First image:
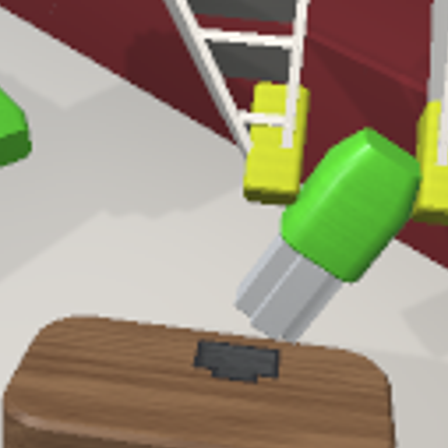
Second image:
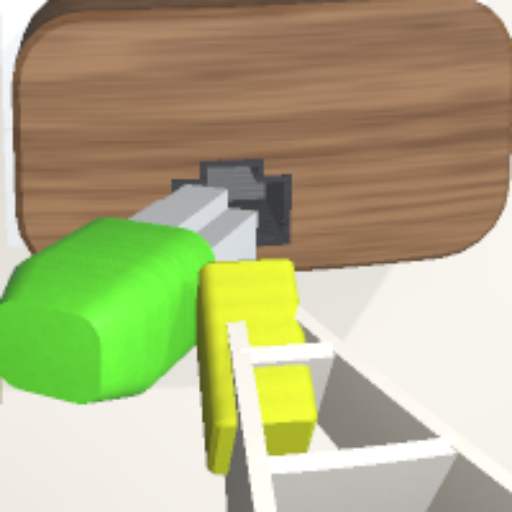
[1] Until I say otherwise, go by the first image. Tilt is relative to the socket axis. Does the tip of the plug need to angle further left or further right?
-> Further right

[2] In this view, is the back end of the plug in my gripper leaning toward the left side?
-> No

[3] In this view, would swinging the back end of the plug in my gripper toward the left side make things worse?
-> No

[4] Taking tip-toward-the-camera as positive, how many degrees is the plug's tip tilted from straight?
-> -2 degrees

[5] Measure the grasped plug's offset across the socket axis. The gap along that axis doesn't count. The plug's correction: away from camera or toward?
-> Away from the camera.

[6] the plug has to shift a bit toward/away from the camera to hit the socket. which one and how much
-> away, 1.3 mm

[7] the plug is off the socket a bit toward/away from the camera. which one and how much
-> toward, 1.3 mm

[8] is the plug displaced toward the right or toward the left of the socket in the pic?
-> toward the right
